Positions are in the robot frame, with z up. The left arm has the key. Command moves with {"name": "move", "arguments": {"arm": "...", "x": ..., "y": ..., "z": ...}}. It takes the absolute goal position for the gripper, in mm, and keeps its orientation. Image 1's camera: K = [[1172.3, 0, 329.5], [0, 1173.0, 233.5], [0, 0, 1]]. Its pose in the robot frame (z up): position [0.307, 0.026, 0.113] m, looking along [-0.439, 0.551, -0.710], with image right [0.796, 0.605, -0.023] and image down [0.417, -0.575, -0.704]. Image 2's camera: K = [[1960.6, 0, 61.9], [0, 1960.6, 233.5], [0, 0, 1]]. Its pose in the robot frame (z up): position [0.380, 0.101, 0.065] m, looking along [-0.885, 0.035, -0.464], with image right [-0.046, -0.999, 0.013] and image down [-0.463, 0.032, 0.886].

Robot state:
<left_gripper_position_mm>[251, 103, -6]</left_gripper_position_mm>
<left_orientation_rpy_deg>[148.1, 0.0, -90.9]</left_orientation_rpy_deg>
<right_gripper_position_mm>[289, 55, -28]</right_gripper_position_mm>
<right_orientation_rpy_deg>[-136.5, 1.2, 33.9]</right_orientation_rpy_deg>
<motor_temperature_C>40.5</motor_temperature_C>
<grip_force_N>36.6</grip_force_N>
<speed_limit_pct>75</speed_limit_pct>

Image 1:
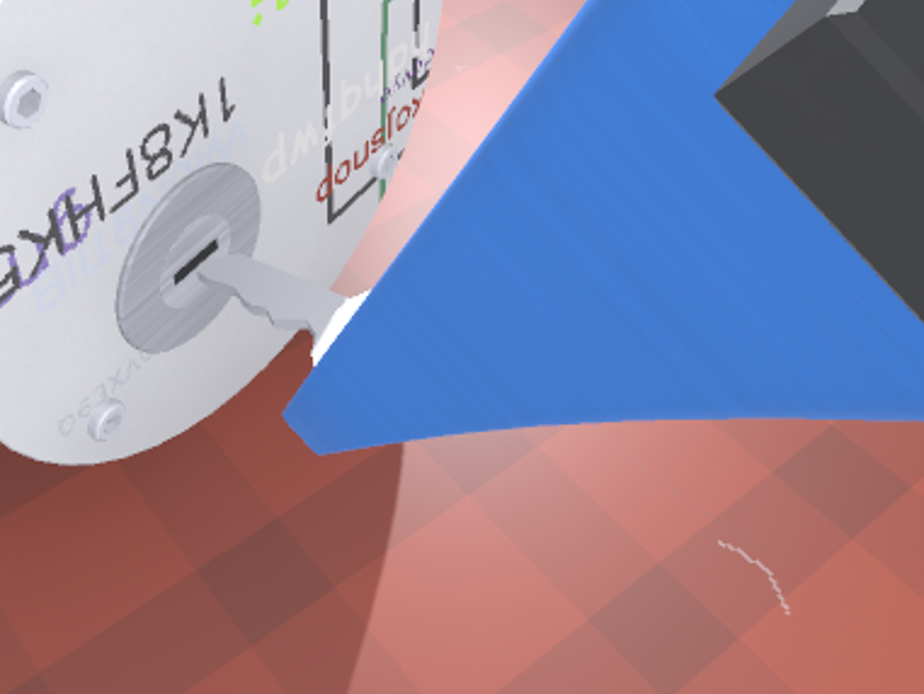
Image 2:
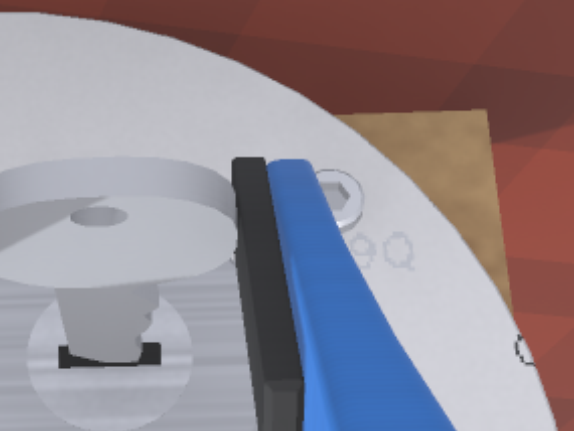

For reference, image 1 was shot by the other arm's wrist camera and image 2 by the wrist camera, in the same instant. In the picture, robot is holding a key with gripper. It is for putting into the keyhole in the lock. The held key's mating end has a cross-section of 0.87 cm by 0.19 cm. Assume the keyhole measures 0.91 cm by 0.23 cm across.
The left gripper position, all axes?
[251, 103, -6]
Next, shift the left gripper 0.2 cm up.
{"name": "move", "arguments": {"arm": "left", "x": 251, "y": 103, "z": -4}}
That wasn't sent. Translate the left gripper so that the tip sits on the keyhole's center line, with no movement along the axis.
{"name": "move", "arguments": {"arm": "left", "x": 251, "y": 104, "z": -7}}
